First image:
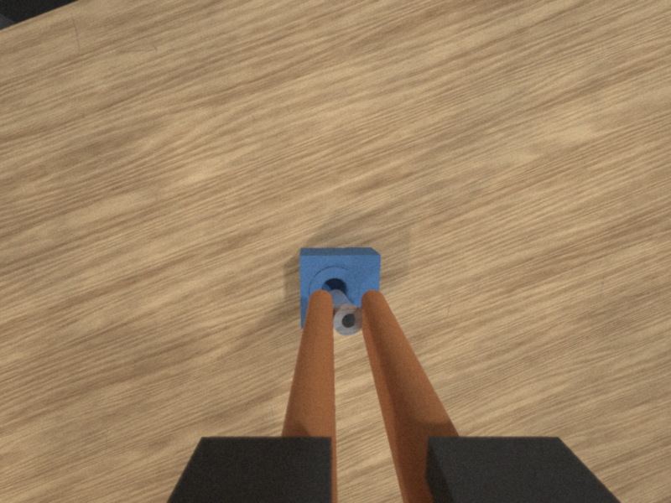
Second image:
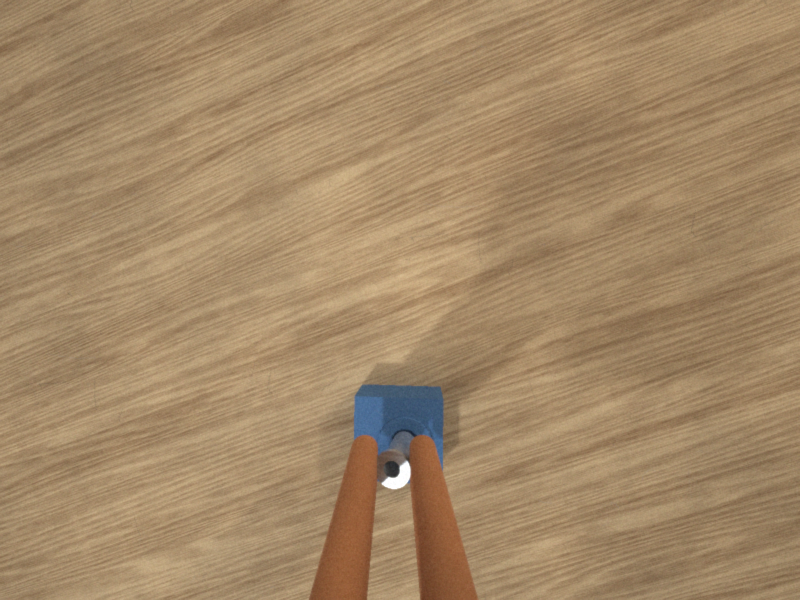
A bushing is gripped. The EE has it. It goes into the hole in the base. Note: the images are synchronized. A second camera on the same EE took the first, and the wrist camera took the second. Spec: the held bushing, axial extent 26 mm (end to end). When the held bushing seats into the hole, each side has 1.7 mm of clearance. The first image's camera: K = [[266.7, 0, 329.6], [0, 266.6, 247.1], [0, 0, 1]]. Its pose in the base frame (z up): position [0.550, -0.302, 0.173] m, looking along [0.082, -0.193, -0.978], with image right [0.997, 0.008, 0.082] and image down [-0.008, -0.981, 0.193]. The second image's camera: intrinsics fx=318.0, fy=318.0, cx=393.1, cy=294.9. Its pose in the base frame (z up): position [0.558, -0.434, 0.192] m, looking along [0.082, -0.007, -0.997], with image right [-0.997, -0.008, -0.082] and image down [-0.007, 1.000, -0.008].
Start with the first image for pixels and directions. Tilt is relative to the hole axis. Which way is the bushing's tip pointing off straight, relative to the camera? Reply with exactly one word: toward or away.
toward

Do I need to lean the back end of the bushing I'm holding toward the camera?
Yes.

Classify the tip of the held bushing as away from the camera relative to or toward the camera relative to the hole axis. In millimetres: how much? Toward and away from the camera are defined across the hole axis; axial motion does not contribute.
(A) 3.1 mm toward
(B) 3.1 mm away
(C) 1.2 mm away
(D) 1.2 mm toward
B

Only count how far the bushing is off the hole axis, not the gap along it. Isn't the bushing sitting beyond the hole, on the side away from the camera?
Yes

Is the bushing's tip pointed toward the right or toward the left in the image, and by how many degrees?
Toward the left, 8.6°

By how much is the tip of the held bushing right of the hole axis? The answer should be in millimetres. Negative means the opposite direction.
-0.9

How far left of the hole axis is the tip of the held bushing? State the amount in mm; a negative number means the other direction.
+0.9
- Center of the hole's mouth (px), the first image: [334, 290]
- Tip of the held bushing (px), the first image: [335, 299]
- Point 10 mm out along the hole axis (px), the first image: [336, 297]
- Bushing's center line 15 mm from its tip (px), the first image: [342, 310]
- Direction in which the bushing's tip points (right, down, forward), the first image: [-0.24, -0.20, 0.95]
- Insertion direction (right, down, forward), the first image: [-0.08, -0.19, 0.98]
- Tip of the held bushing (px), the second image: [404, 443]
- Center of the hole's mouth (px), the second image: [404, 445]
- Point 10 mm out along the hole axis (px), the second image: [403, 454]
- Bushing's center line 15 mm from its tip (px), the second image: [397, 457]
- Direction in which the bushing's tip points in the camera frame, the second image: [0.24, 0.02, 0.97]
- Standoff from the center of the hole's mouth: 4.6 mm
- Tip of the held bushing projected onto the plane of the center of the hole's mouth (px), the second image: [405, 439]
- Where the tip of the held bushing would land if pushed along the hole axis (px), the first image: [334, 296]
